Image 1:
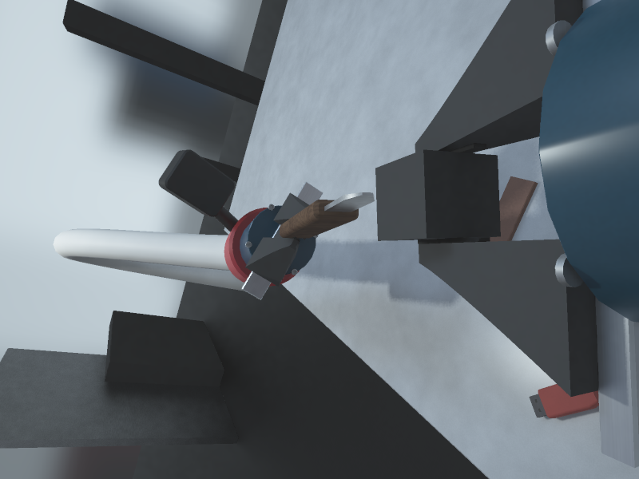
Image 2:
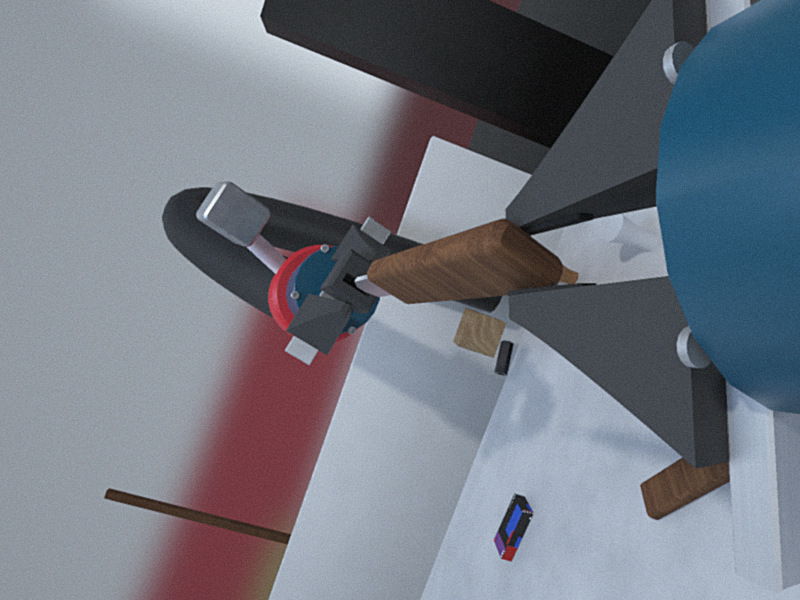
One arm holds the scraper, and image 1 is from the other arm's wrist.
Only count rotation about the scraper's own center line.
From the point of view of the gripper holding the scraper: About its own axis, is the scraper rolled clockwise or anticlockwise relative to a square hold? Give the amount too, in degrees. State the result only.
Clockwise, 30.9°
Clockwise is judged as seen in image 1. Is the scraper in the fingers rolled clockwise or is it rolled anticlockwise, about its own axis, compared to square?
Anticlockwise
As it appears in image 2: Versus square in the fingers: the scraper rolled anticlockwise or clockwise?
Clockwise
